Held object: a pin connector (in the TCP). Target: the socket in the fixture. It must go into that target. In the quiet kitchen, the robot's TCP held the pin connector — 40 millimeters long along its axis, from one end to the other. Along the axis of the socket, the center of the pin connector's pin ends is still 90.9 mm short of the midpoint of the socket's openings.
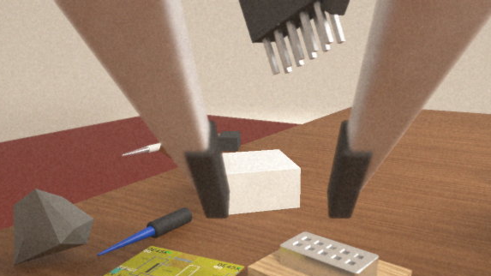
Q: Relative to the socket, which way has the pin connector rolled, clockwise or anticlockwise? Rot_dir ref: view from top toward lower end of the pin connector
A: clockwise

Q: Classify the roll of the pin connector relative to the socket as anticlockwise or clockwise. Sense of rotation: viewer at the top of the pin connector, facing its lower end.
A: clockwise

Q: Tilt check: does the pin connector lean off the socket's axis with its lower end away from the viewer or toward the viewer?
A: toward

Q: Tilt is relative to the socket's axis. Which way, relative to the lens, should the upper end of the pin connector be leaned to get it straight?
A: Toward the lens

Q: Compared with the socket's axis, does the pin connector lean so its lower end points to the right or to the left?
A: right

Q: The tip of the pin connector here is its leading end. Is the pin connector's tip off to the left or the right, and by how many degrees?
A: The right, 19°
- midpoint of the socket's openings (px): (328, 249)
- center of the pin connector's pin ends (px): (307, 58)
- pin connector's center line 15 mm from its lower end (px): (296, 23)
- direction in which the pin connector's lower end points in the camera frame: [0.31, 0.94, 0.14]
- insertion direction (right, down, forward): [0.00, 0.91, 0.41]
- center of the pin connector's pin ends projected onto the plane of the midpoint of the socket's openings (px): (302, 247)
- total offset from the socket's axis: 13 mm
